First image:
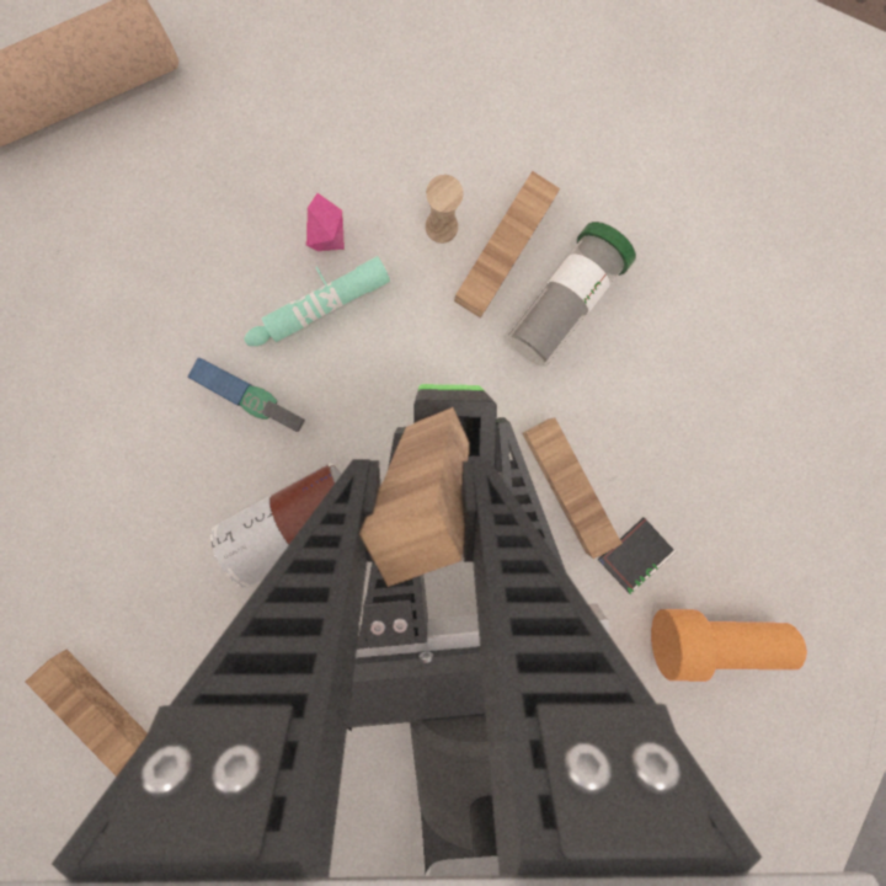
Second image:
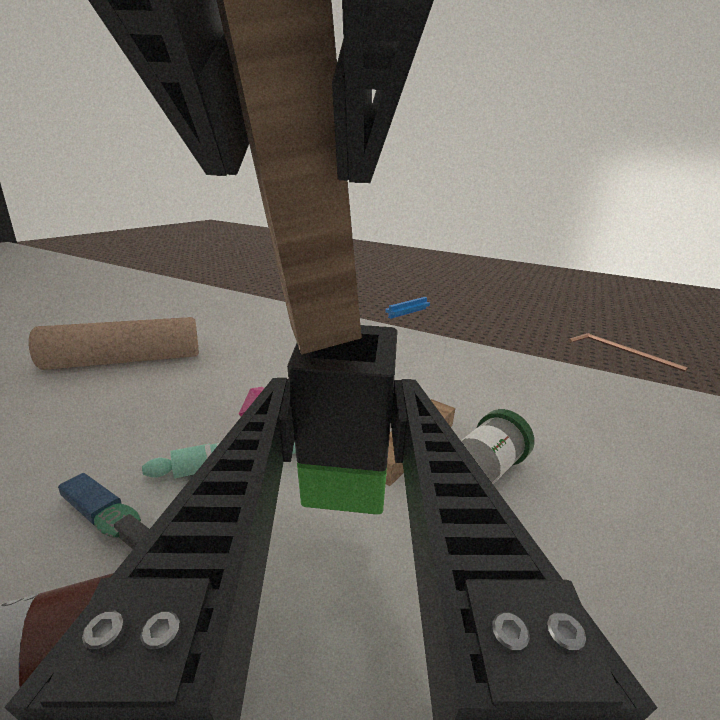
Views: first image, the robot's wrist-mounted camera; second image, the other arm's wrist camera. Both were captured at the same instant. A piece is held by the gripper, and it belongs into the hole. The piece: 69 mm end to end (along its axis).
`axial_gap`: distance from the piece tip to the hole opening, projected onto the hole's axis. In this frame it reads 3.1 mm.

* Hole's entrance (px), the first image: (454, 436)
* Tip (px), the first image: (437, 434)
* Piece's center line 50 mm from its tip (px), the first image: (421, 503)
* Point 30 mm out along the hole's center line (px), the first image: (459, 457)
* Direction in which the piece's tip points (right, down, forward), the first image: [0.07, -0.34, 0.94]
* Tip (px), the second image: (325, 332)
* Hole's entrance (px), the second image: (345, 345)
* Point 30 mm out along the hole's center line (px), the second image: (345, 232)
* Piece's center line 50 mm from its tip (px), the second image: (290, 117)
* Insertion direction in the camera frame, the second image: [-0.01, 0.81, 0.59]
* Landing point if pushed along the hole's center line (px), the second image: (325, 342)
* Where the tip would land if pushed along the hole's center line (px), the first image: (437, 432)
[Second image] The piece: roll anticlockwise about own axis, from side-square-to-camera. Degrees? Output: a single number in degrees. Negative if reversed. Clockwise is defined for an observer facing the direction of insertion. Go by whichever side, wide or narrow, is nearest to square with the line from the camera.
10
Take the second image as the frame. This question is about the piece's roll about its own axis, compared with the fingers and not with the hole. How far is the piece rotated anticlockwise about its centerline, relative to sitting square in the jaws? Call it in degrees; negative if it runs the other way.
24
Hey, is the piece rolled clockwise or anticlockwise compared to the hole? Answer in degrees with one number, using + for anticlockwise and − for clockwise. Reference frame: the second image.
25
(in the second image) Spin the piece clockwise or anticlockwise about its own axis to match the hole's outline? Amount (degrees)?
Clockwise, 25°
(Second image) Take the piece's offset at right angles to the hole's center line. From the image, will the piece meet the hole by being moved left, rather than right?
No
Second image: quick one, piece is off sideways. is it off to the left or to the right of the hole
to the left
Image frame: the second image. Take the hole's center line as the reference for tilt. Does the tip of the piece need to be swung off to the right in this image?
No.
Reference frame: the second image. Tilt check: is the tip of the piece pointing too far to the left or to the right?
right
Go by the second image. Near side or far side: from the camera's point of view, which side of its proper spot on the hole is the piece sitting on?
Far side
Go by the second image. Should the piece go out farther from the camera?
No
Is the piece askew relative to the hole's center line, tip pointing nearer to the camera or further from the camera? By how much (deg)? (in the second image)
Further, 7°
